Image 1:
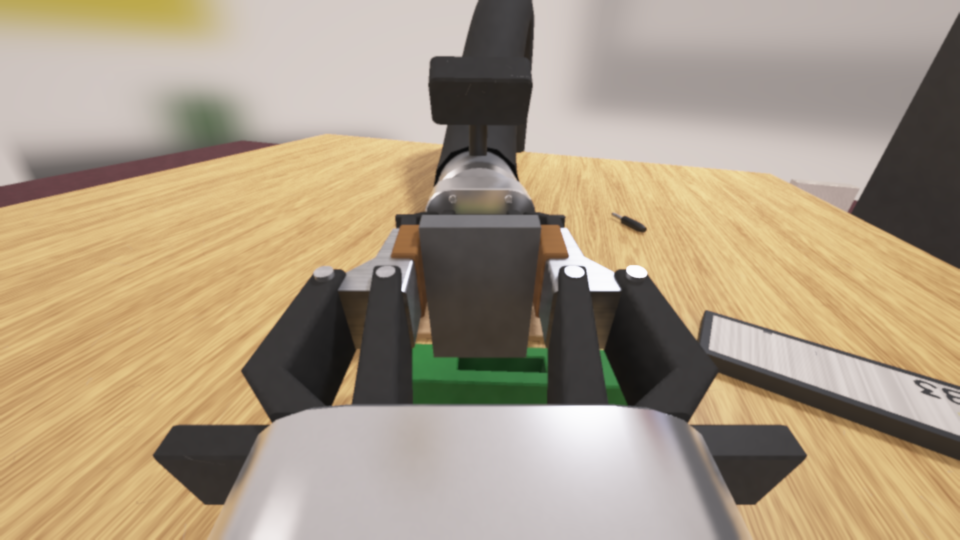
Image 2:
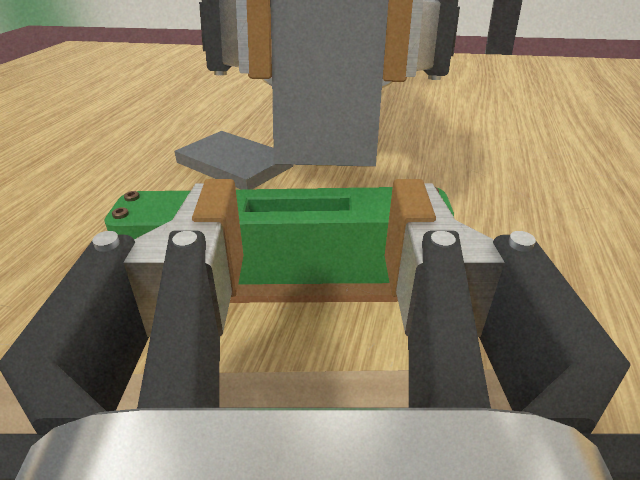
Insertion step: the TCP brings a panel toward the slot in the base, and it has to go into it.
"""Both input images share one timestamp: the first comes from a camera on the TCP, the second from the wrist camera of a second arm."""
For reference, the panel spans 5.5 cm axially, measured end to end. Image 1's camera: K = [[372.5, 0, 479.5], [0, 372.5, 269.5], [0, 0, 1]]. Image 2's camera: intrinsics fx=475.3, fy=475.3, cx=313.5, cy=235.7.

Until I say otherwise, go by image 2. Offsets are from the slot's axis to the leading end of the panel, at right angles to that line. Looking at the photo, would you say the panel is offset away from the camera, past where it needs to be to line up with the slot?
Yes
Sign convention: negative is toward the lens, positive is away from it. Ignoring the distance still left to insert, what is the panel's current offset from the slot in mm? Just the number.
6.3
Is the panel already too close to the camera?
No
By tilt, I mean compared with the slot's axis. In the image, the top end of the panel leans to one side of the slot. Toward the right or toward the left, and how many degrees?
Toward the right, 3.1°
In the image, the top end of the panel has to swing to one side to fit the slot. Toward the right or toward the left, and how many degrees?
Toward the left, 3.1°
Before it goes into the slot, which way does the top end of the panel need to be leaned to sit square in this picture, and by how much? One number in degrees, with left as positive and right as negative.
3.1°
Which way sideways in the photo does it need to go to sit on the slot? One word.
left
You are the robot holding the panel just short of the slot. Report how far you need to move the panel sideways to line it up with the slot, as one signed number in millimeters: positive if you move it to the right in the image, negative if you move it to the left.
-9.7 mm
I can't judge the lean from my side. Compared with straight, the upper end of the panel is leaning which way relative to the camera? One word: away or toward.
away
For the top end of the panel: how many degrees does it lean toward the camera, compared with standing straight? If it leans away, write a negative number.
-9.5°
